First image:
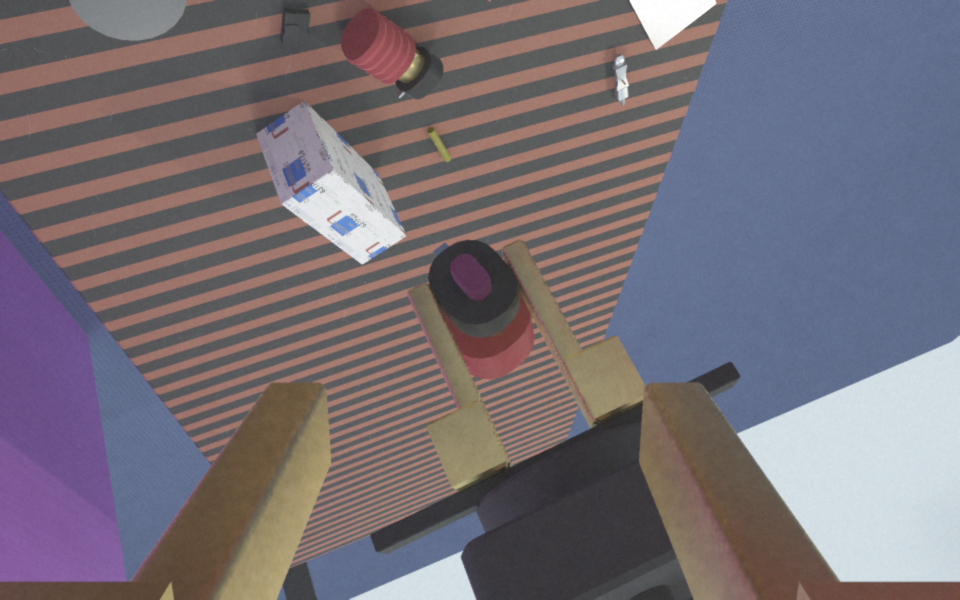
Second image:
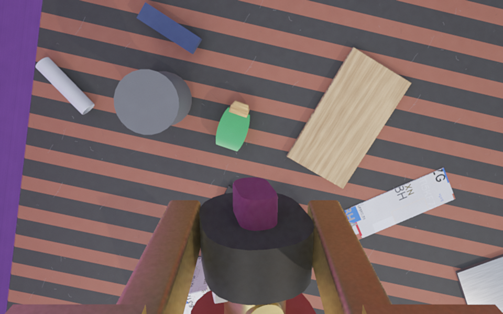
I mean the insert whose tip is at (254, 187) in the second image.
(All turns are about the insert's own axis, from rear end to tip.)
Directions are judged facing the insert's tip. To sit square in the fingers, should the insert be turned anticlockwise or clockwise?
Clockwise
